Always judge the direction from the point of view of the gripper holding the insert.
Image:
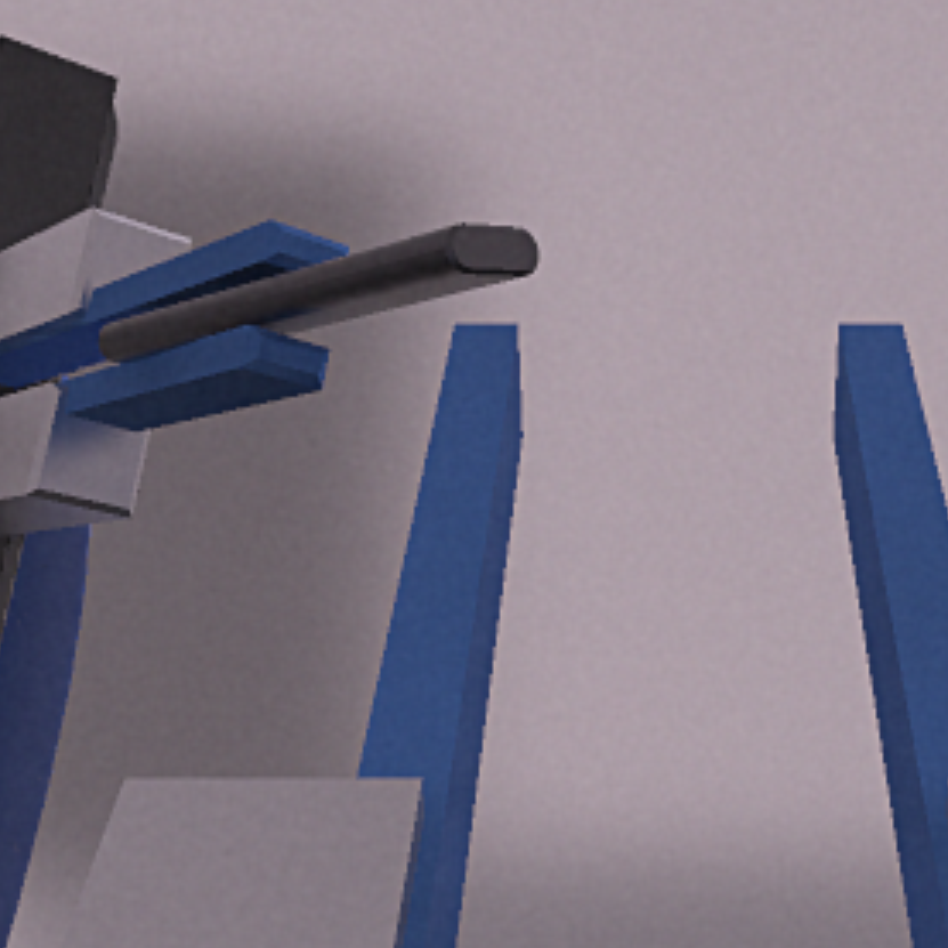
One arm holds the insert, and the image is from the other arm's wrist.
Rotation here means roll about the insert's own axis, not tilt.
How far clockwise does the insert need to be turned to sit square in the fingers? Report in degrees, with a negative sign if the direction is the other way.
-16
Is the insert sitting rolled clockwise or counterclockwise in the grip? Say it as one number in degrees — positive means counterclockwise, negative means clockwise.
-16
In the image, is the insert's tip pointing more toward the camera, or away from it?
toward
